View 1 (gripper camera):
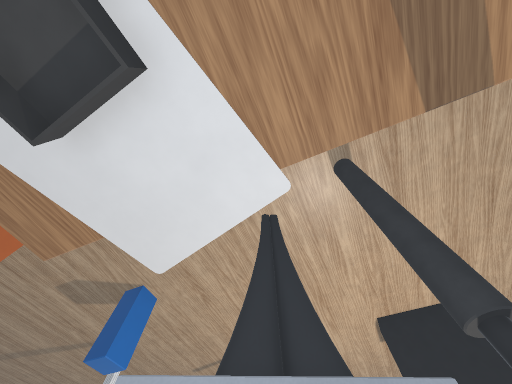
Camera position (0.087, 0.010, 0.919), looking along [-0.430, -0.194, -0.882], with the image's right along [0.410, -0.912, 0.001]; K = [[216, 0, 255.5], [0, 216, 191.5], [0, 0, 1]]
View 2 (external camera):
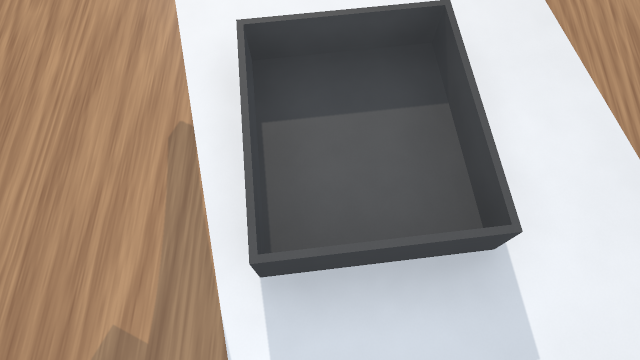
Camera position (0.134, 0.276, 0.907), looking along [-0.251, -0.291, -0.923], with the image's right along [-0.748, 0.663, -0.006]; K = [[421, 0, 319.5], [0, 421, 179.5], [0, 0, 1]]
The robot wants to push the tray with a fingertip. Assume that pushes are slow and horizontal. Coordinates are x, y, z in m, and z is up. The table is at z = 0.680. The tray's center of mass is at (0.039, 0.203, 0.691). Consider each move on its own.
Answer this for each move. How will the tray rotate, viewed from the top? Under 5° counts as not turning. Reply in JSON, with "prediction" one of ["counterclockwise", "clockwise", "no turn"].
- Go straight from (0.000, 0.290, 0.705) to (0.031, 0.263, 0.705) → {"prediction": "clockwise"}
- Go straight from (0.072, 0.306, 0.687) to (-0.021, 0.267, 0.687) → {"prediction": "counterclockwise"}
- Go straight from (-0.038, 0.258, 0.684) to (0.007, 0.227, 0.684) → {"prediction": "no turn"}
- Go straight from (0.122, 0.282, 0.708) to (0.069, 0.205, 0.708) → {"prediction": "clockwise"}
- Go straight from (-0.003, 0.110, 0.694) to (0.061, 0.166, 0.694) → {"prediction": "counterclockwise"}
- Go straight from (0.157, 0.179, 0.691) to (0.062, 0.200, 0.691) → {"prediction": "no turn"}
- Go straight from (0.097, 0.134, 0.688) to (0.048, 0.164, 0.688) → {"prediction": "clockwise"}
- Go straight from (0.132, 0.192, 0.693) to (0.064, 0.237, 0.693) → {"prediction": "counterclockwise"}
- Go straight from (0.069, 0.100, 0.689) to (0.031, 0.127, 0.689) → {"prediction": "clockwise"}
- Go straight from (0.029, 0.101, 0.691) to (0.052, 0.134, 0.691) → {"prediction": "counterclockwise"}
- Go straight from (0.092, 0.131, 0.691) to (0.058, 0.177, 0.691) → {"prediction": "no turn"}
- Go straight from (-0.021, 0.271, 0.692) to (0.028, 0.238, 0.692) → {"prediction": "clockwise"}
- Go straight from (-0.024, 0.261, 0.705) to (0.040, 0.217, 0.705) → {"prediction": "clockwise"}
